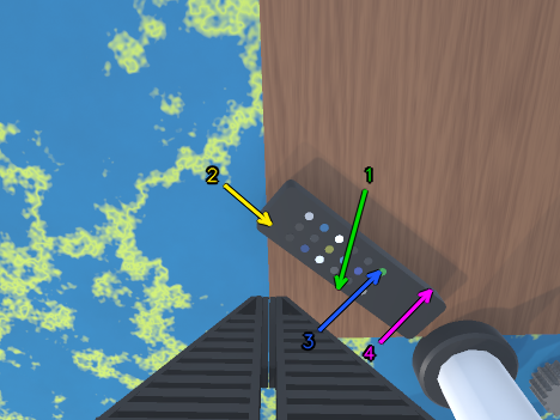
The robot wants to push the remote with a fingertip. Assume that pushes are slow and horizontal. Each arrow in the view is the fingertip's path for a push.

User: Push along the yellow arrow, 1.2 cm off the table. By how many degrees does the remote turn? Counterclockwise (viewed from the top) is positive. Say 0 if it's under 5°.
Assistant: 0
